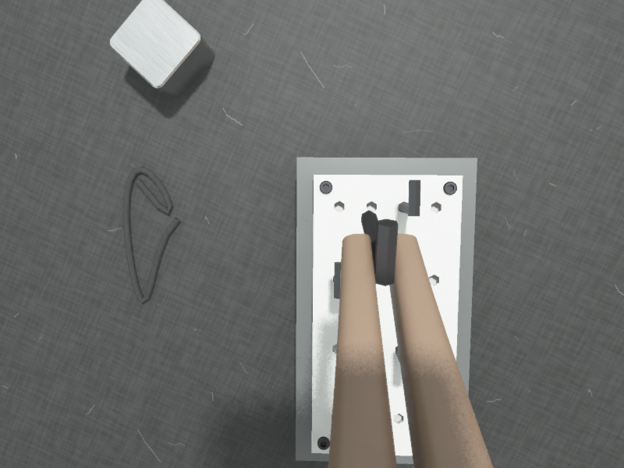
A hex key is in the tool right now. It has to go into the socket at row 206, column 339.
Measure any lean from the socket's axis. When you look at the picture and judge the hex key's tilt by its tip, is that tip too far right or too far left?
The tip is too far left.

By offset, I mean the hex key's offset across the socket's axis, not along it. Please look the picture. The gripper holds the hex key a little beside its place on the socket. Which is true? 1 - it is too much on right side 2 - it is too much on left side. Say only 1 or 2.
1

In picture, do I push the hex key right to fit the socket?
No

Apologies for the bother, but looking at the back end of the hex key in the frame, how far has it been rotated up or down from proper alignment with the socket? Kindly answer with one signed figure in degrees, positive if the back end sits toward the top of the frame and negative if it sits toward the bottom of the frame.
-18°

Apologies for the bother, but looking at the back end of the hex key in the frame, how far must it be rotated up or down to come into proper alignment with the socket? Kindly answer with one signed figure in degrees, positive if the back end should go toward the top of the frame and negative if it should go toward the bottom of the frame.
+18°

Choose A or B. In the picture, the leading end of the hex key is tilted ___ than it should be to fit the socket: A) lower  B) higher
B
